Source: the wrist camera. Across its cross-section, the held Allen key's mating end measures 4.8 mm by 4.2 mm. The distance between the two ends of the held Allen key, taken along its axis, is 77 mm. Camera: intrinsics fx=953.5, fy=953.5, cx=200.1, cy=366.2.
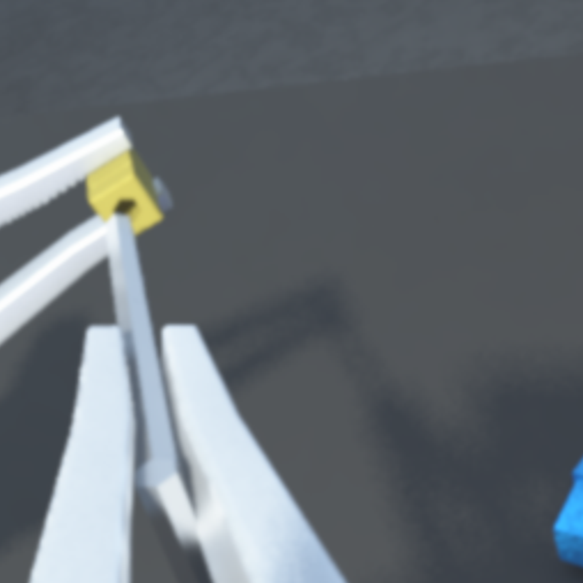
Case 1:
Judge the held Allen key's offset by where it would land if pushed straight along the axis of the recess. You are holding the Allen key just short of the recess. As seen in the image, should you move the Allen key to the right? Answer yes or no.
Yes
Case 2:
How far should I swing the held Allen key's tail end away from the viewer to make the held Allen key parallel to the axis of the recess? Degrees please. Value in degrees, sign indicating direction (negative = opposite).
0
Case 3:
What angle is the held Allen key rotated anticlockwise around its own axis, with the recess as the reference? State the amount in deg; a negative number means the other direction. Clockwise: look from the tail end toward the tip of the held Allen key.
-13
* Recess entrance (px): (126, 210)
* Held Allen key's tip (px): (119, 226)
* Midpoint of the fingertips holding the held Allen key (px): (142, 360)
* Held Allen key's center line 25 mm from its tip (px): (129, 286)
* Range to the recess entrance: 17.0 cm
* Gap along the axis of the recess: 10 mm
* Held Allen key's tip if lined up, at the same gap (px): (130, 230)
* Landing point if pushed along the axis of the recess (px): (116, 207)
